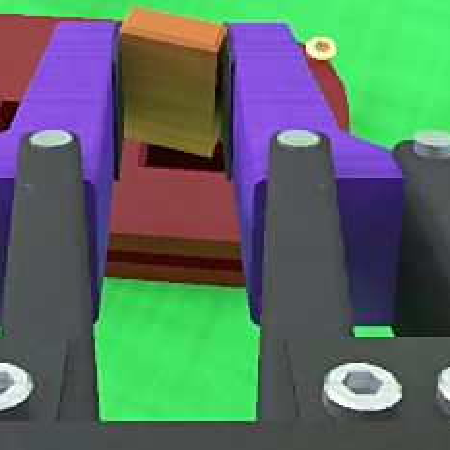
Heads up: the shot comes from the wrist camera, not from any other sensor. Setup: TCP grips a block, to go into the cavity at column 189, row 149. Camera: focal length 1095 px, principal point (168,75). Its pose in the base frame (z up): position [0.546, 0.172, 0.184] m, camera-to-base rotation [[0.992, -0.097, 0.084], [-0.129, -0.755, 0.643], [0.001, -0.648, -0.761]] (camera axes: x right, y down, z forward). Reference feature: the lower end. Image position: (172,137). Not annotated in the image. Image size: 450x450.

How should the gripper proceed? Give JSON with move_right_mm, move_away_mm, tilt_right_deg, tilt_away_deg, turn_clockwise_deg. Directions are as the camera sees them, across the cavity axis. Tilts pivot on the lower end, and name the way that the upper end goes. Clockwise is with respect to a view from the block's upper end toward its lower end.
{"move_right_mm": 3.2, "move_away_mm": 14.3, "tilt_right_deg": 0, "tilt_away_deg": -2, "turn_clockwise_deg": -12}
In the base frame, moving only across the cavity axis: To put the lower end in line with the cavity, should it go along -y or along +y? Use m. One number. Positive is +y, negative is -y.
0.0136
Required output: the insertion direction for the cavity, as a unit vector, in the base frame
[0.00, 0.00, -1.00]
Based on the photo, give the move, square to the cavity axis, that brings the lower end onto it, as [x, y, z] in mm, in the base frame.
[5.3, 13.6, 0.0]
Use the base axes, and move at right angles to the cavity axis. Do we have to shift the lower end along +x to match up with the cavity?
Yes
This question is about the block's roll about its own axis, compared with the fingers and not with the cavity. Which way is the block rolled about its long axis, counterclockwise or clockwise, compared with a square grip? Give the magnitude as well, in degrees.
17° clockwise
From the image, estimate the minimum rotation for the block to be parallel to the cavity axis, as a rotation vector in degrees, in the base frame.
[2, -1, 0]
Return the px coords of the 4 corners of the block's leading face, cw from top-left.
(137,118), (215,136), (208,156), (128,137)
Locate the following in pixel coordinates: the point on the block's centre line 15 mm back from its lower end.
(173,75)
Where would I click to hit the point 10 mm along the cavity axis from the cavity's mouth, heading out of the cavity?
(190,116)
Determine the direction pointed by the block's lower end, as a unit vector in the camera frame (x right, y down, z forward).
[-0.01, 0.68, 0.73]
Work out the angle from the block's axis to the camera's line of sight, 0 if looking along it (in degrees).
40
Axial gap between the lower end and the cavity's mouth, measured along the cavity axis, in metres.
0.0224 m
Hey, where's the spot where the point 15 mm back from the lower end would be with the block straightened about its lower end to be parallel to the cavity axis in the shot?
(172,78)
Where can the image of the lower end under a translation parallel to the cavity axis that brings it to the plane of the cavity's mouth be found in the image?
(171,211)
